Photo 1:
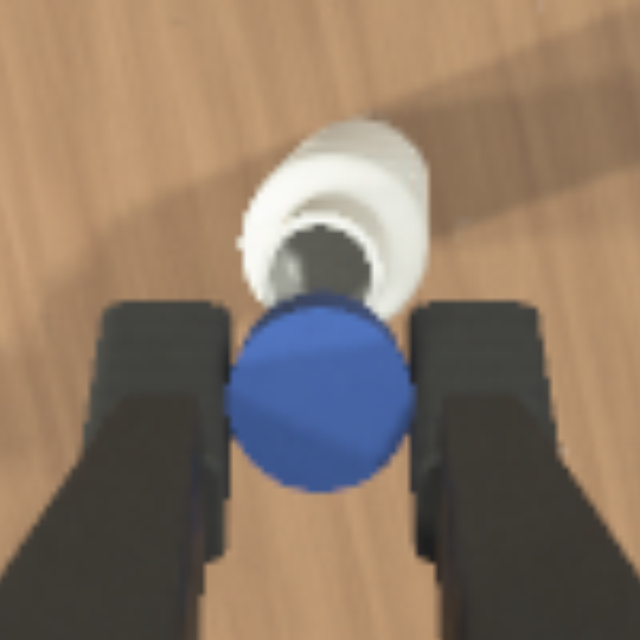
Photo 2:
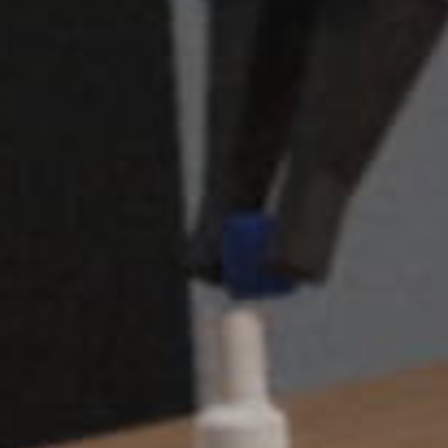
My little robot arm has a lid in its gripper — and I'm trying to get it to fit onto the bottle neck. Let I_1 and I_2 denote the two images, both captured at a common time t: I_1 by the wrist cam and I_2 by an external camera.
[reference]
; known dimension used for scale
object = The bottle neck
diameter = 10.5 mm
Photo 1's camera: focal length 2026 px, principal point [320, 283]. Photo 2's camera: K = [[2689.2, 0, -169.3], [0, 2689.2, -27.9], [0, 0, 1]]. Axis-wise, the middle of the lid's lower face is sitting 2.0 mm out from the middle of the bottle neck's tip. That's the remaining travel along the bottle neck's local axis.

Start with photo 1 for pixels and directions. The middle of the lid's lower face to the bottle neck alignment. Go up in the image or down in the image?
up

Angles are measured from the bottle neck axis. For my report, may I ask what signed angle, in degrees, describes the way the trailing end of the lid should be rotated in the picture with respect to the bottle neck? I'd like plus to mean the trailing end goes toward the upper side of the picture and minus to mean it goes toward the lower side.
-3°

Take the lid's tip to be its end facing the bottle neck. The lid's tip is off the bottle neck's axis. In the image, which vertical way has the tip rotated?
Down
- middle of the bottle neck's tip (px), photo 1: [320, 275]
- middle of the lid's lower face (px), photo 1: [320, 375]
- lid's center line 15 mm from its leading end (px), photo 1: [320, 399]
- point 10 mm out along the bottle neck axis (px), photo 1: [313, 292]
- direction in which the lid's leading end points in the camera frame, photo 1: [0.00, -0.08, 1.00]
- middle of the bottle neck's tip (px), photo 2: [232, 310]
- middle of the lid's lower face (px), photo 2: [263, 296]
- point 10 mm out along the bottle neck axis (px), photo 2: [229, 259]
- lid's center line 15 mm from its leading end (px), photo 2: [252, 221]
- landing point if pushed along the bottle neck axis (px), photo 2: [264, 306]
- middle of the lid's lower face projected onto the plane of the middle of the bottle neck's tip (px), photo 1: [321, 371]
